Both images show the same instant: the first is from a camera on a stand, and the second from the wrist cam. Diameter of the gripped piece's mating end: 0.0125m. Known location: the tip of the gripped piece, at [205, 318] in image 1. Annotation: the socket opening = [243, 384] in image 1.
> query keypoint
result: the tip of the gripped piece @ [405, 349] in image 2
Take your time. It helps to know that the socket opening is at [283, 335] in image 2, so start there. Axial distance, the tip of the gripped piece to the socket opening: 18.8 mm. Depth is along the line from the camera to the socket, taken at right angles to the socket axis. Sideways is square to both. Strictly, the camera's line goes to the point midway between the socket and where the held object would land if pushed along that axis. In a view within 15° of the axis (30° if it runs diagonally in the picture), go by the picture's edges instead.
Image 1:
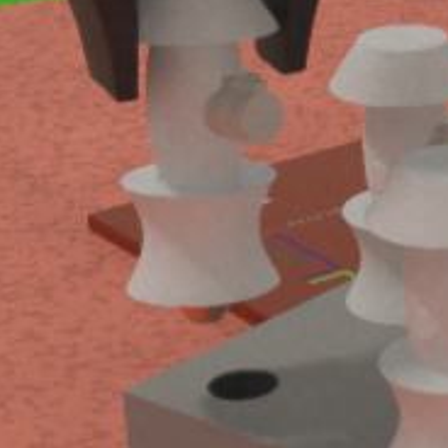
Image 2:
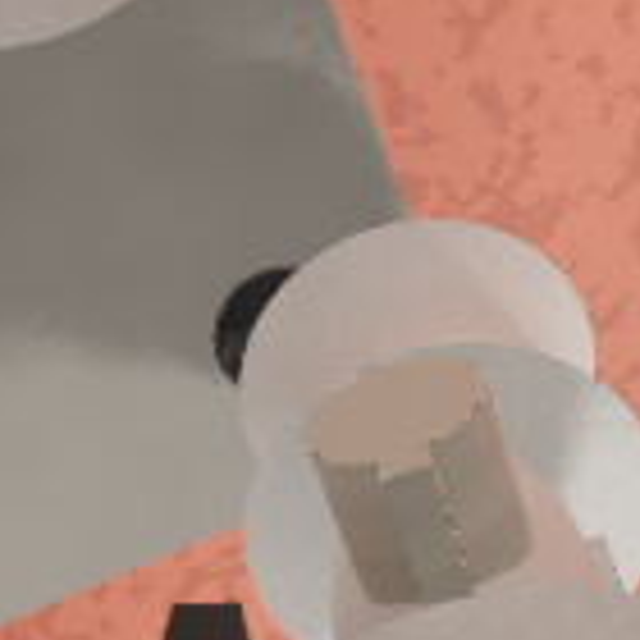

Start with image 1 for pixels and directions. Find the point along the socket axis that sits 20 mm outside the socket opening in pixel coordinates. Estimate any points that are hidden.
[237, 294]
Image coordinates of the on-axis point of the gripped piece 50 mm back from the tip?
[194, 68]
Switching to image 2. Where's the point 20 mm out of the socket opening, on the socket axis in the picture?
[305, 414]
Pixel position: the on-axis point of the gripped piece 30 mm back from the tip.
[451, 541]
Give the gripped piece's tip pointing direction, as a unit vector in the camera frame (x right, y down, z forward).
[0.06, -0.59, 0.80]
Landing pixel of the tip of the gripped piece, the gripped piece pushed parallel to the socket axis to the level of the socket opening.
[372, 281]
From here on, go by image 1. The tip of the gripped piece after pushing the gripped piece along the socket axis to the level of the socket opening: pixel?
[211, 405]
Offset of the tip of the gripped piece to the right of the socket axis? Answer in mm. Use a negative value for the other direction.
-6.3
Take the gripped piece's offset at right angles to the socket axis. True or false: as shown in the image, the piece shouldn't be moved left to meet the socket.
True
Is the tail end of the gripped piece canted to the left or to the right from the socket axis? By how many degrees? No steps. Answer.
Right, 1°
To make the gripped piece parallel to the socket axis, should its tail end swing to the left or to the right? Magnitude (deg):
Left, 1°
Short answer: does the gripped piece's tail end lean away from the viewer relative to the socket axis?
Yes
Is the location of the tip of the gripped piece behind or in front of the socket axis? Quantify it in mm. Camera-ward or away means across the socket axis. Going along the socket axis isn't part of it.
In front, 7.7 mm
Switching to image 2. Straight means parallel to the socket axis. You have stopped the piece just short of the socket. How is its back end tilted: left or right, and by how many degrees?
Left, 5°
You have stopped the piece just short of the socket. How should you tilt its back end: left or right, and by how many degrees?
Right, 5°
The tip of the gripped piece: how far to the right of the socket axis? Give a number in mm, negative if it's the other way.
9.8
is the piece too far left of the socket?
no
